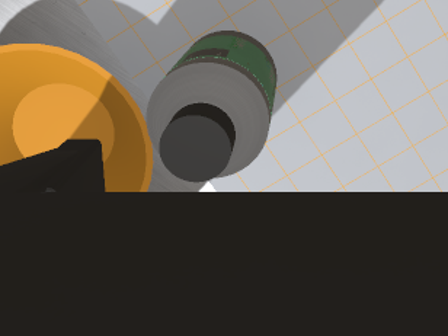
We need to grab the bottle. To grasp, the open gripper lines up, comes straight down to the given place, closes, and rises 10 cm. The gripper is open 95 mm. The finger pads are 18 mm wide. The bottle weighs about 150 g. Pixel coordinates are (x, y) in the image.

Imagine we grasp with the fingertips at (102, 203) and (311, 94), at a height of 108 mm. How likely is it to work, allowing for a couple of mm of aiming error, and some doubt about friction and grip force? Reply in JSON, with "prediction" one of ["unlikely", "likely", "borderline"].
{"prediction": "borderline"}
